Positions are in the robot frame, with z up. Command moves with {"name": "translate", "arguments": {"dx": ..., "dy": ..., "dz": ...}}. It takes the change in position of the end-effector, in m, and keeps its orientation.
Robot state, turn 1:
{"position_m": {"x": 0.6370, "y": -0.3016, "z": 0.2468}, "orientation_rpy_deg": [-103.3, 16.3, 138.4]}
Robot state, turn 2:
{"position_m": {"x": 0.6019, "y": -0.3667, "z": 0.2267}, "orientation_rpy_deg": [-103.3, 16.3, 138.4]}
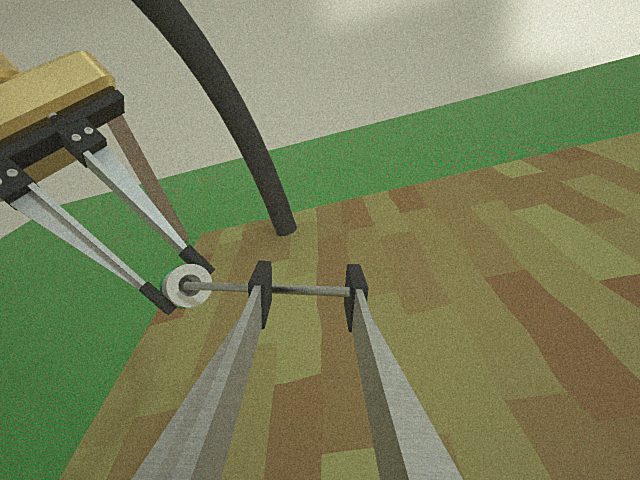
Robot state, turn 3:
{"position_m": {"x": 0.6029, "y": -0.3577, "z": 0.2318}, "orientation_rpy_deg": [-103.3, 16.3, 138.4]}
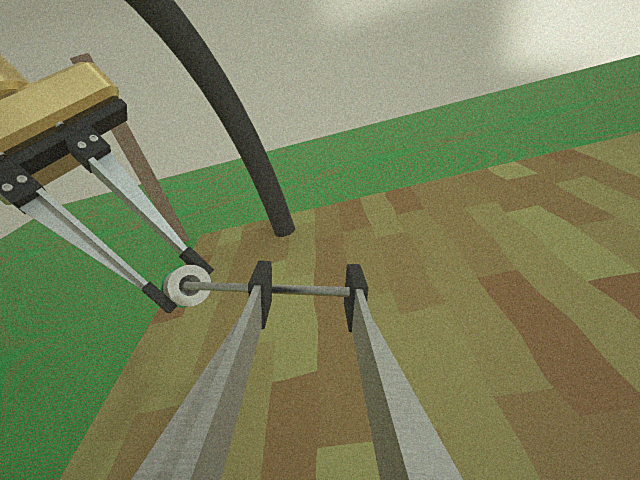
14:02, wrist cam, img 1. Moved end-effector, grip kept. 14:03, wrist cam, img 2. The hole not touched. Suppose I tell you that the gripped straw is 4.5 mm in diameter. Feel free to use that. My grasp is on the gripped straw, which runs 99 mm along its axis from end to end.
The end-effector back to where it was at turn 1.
{"name": "translate", "arguments": {"dx": 0.0341, "dy": 0.0561, "dz": 0.0150}}
